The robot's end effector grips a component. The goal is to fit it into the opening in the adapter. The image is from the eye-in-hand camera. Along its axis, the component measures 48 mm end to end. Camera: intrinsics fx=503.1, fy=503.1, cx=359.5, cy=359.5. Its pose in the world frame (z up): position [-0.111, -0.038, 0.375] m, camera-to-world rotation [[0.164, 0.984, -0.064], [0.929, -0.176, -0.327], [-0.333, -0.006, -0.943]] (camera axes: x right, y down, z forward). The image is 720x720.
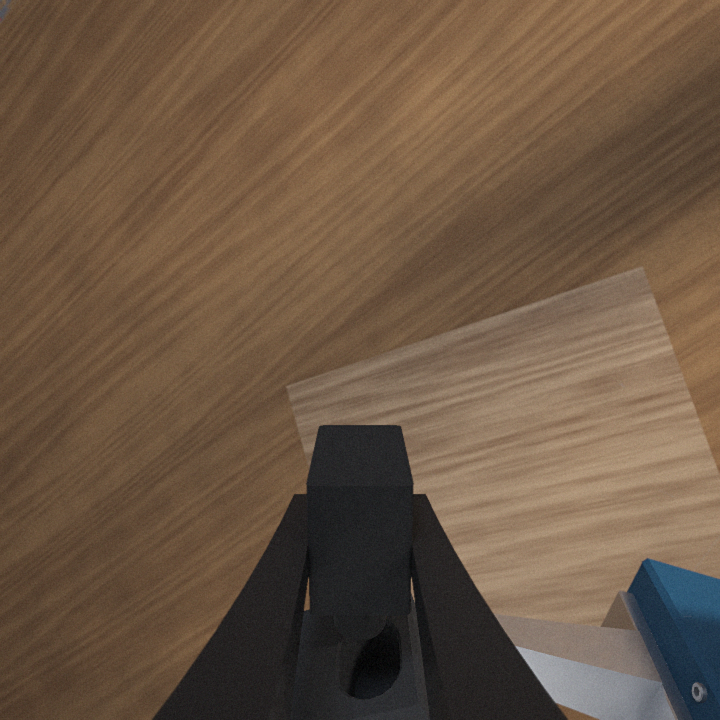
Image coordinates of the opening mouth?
(368, 655)

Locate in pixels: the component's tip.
(360, 614)

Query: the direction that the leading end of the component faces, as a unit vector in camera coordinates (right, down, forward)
[0.00, 0.97, 0.23]

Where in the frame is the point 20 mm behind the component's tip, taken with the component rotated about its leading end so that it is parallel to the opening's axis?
(338, 557)

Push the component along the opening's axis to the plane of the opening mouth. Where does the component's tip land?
(368, 635)

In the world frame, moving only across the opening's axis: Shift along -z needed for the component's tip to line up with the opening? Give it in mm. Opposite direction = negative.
-5.4

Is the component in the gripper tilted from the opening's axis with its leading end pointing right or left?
left

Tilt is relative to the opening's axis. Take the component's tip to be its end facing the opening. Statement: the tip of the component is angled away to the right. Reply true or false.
false

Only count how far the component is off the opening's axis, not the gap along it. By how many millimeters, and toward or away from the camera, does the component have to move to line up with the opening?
5.7 mm toward the camera.

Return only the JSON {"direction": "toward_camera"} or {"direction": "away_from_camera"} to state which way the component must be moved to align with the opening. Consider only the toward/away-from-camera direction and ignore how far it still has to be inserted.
{"direction": "toward_camera"}

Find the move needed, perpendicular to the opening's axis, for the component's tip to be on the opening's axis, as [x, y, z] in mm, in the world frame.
[2.4, 1.3, 5.4]

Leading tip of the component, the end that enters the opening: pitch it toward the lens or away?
Away

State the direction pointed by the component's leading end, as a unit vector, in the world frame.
[0.94, -0.25, -0.22]

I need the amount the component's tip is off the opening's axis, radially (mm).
6.0
